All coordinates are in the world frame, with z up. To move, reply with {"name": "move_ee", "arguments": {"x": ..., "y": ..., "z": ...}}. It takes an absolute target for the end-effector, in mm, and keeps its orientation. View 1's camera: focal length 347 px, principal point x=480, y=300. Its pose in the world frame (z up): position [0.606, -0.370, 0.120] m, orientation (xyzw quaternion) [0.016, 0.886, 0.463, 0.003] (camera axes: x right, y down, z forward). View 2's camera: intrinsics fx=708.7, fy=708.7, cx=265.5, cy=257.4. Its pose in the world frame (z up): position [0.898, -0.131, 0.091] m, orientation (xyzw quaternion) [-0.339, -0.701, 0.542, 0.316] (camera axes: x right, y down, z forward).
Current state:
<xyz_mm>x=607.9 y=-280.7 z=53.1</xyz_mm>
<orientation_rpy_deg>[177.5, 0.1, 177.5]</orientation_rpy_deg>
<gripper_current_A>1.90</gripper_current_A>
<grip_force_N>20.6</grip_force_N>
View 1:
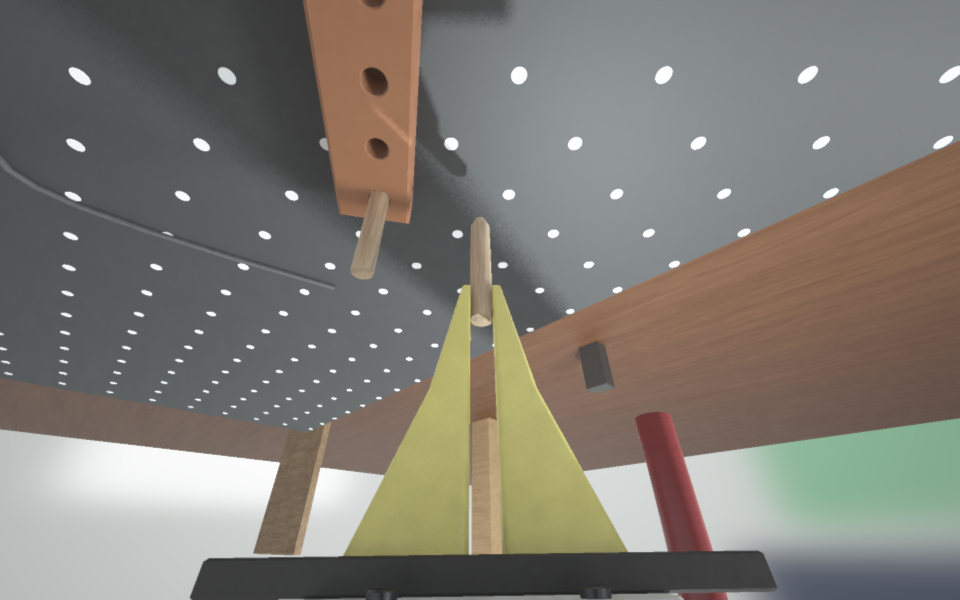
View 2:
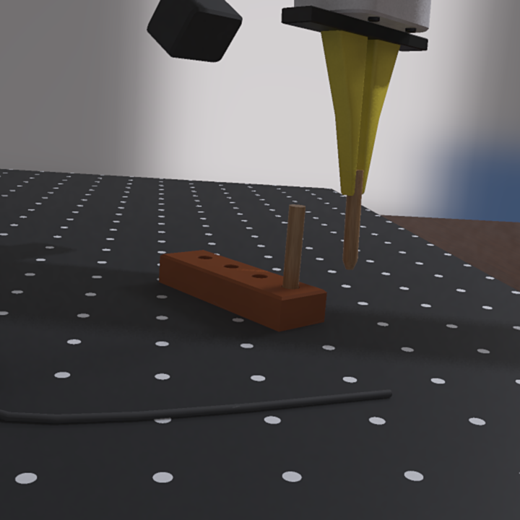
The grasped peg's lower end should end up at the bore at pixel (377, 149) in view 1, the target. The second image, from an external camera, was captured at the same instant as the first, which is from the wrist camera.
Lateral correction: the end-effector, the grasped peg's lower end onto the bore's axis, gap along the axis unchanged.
{"name": "move_ee", "arguments": {"x": 640.4, "y": -309.1, "z": 53.1}}
